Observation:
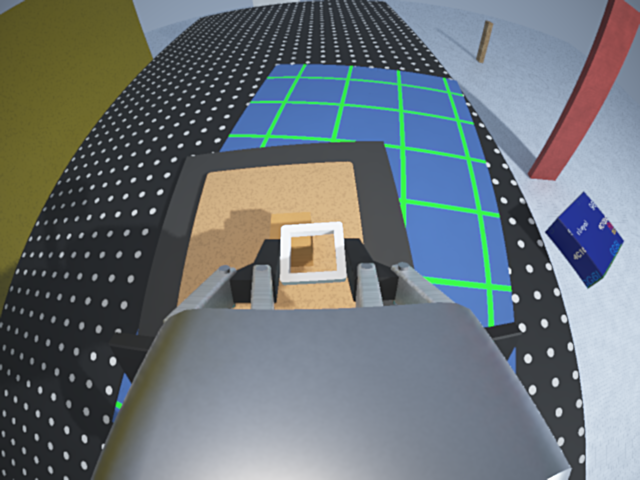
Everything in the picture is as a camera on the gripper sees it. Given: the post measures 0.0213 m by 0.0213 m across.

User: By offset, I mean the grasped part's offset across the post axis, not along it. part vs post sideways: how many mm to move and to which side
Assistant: 9 mm, left
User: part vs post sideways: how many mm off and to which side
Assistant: 9 mm, right
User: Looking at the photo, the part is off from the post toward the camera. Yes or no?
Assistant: Yes
